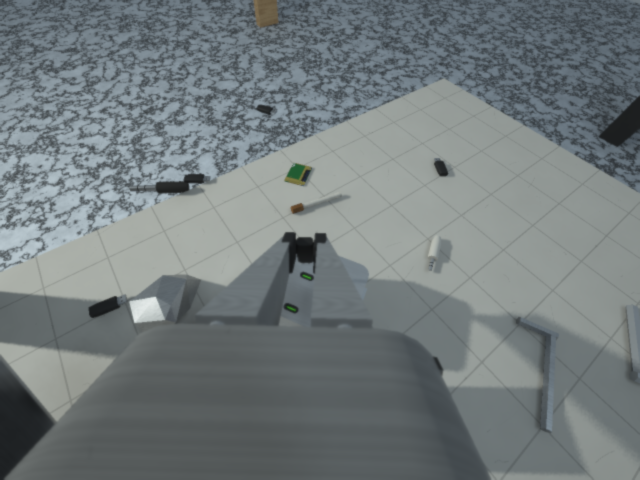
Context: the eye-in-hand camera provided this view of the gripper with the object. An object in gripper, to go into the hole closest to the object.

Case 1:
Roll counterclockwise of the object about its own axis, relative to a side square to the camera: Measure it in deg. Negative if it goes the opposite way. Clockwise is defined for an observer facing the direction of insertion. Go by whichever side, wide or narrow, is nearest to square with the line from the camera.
-7
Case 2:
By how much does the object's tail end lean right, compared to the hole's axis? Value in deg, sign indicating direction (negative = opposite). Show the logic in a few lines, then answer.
Lower end at (306, 263)
20 mm back along its center line: (305, 248)
If it were straight, that would be at (306, 248)
The difference has a component of 1.2 px left
At about 1.62 px/mm, that's 1.2 / 1.62 = 0.7 mm
Its tail end leans asin(0.7 / 20) = 2° that way, so its lower end points right
=> -2
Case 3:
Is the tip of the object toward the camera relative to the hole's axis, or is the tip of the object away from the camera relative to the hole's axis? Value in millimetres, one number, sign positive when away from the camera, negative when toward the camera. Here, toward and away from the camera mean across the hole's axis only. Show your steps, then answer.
Lower end at (306, 263), hole at (306, 276)
Gap along the axis ≈ 19.8 mm
Pushed straight in, it lands at (306, 276)
Its miss has a component of 0.4 px toward the camera
Scale that way ≈ 1.24 px/mm
Offset = 0.4 / 1.24 = 0.3 mm
=> -0.3
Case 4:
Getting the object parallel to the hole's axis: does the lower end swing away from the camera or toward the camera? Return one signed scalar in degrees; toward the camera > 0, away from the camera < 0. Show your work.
If it were straight, the object would be seen about 28° from end-on
It's seen about 29° from end-on
Its tail end leans 29 - 28 = 1° away from the camera, so its lower end points toward the camera
=> -1
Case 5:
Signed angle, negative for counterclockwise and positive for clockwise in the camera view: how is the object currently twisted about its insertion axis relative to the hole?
-22°
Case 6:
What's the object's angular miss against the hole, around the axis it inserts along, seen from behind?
22 degrees counterclockwise
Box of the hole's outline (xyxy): [301, 273, 312, 279]
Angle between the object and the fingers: 54°
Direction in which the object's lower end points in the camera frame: [0.00, 0.55, 0.83]
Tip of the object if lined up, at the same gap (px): (306, 263)
